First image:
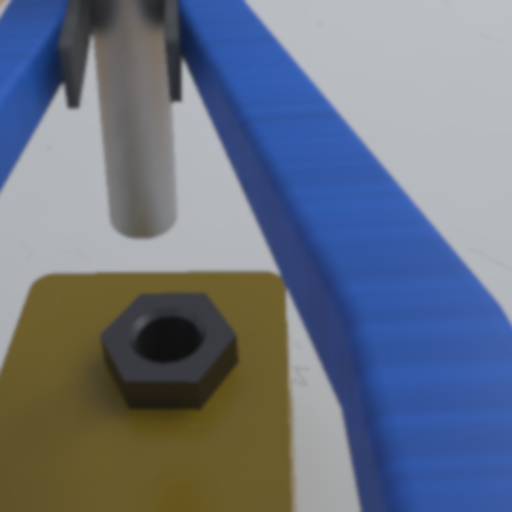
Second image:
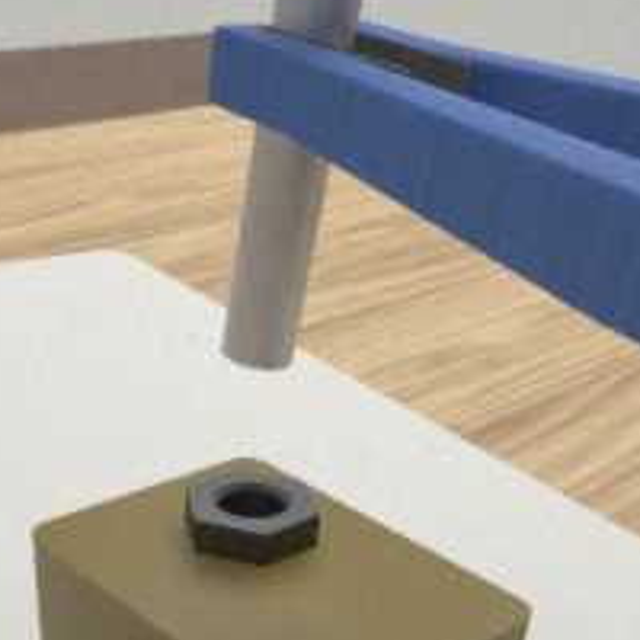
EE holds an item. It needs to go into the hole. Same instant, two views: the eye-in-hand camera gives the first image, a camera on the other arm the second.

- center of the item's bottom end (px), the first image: [143, 215]
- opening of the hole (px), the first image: [167, 334]
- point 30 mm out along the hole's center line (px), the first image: [149, 192]
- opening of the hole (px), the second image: [251, 499]
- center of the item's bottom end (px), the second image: [256, 354]
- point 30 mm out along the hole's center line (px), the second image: [260, 327]
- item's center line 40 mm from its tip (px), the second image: [305, 76]
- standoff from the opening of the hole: 26.1 mm
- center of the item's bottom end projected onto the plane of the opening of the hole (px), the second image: [249, 503]
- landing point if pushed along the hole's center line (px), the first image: [159, 338]

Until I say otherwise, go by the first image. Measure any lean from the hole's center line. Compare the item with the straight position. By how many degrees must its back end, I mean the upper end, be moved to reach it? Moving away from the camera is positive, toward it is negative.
+6°

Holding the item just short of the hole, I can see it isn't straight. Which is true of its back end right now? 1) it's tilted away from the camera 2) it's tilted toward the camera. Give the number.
2

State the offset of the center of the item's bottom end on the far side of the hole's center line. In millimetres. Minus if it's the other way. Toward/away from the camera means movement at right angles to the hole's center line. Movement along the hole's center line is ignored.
-0.6

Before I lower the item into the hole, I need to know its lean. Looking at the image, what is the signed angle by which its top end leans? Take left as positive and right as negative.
-3°

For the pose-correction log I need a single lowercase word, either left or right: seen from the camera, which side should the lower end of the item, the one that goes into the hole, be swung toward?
right

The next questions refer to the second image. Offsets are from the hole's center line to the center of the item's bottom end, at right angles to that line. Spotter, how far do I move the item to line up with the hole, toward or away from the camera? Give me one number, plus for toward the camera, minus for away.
-1.5 mm

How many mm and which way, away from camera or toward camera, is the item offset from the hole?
1.5 mm toward the camera.
